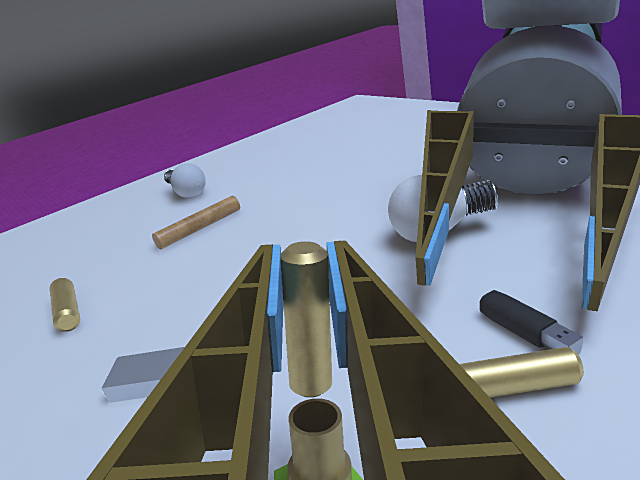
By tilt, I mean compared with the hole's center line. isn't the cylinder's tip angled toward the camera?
yes
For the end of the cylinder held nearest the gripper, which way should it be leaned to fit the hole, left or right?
left
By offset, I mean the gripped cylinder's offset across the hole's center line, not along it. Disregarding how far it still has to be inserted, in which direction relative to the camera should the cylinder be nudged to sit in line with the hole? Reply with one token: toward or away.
toward
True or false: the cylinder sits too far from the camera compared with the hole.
True
